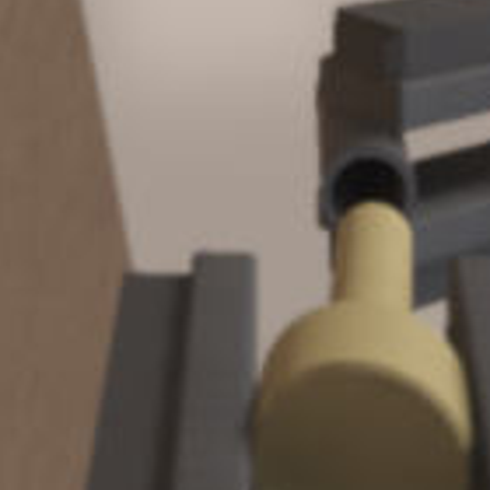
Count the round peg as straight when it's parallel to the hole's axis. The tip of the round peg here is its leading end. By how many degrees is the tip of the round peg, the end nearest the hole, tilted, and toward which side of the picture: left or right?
5.8° to the right
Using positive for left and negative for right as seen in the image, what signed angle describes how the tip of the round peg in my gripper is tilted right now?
-5.8°
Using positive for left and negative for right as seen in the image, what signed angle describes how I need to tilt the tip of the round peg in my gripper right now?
5.8°
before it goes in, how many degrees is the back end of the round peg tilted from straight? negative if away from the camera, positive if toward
-1.9°
